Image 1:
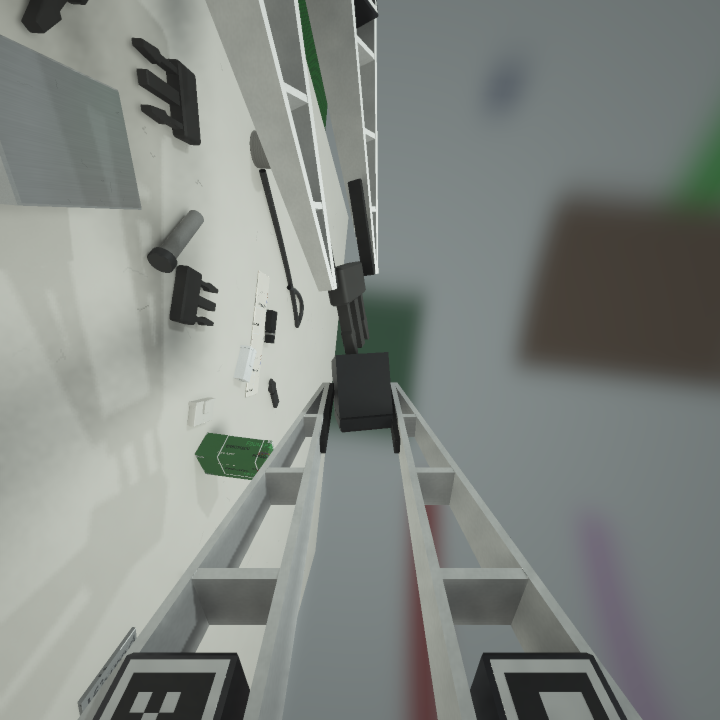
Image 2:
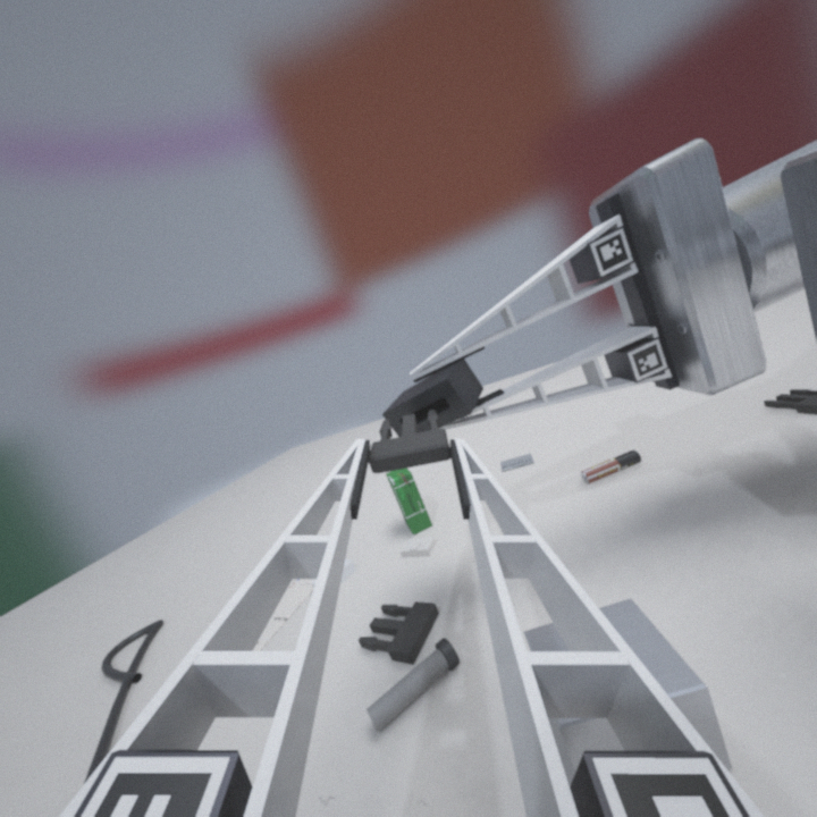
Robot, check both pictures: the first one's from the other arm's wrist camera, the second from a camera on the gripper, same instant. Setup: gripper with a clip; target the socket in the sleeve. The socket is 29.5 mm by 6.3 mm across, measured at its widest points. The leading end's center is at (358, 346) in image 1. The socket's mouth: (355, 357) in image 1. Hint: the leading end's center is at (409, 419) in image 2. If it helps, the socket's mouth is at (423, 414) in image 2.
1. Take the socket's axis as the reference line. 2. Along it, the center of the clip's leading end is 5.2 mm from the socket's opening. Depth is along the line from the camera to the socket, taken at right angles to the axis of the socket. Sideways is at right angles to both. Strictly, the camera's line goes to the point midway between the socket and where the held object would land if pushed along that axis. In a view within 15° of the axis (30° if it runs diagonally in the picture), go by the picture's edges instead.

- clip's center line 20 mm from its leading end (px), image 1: (351, 303)
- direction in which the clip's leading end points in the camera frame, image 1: [0.16, 0.93, 0.34]
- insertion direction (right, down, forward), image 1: [0.07, 1.00, -0.05]
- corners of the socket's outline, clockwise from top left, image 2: (398, 420), (443, 396), (451, 407), (405, 429)
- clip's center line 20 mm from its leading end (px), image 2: (409, 439)
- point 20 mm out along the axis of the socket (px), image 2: (408, 435)
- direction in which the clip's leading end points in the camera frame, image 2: [0.00, -0.41, 0.91]
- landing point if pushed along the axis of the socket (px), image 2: (413, 414)
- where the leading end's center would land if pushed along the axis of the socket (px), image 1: (359, 357)
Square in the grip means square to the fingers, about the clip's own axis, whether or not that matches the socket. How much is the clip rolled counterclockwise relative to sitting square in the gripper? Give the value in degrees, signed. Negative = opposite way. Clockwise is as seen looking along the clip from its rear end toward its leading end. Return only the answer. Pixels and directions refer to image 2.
12.6
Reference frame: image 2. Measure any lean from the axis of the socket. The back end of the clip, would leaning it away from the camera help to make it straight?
Yes
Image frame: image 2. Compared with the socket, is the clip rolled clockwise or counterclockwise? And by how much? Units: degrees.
24.2 degrees clockwise
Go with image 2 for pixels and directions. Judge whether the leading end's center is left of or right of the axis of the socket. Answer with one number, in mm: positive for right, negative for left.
-4.0
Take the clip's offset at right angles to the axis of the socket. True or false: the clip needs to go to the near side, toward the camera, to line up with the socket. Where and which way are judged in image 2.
True
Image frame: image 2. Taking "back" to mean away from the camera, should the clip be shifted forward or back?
forward
